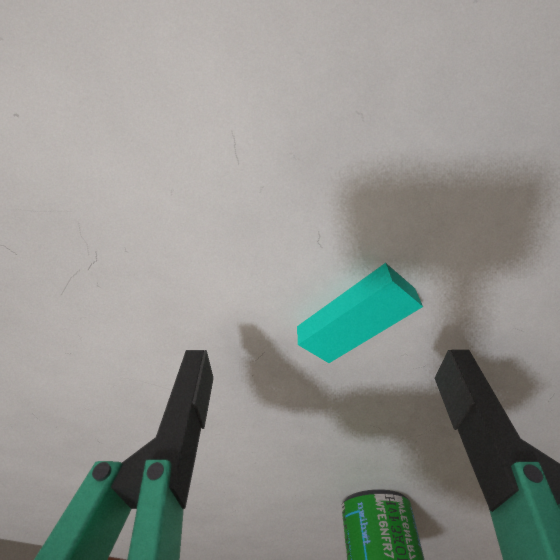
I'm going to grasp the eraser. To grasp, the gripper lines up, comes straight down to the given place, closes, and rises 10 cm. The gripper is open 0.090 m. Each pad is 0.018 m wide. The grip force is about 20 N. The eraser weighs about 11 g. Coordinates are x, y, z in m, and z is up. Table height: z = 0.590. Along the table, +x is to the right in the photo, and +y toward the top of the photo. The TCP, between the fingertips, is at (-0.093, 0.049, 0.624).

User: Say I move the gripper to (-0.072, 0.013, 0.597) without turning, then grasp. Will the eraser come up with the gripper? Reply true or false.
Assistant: false

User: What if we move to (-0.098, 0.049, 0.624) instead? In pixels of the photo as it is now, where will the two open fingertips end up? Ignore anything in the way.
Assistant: (198, 364) and (428, 364)

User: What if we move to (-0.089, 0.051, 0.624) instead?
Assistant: (219, 362) and (450, 362)

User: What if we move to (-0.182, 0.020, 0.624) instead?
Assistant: (24, 400) and (221, 401)

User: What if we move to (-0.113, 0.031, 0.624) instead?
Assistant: (170, 389) and (379, 390)

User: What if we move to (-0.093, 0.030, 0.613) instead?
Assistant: (220, 369) and (418, 369)
